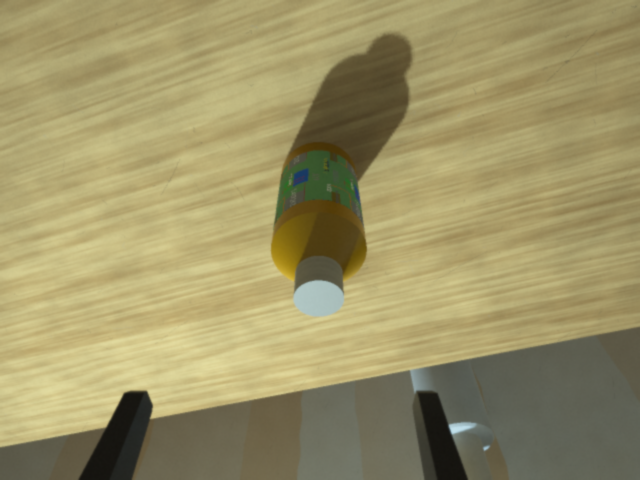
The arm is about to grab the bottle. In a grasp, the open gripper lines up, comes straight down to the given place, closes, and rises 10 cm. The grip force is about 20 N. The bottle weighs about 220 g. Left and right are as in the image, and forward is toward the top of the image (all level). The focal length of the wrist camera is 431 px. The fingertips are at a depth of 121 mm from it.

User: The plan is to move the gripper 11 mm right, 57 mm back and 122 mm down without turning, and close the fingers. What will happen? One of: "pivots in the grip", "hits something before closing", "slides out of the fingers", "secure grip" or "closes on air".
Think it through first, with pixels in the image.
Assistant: Open fingertips: (257, 265) and (384, 265)
Their height above the table: 115 mm
Way in: clear.
The fingers overlap it by 23 mm from their tips.
Width at the pads: 28 mm
Once gripped, the pads press on it about 20° from head-on.
Weight: about 220 g
Center of mass: (318, 216), 5 mm horizontally from the middle of where it's gripped
The pads can hold that.
Answer: secure grip

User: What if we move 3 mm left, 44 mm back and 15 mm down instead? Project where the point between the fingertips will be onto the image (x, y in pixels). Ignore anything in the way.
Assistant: (282, 430)

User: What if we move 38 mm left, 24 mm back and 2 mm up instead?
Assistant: (162, 448)

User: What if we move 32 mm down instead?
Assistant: (288, 312)

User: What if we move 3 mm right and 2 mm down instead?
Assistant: (293, 390)
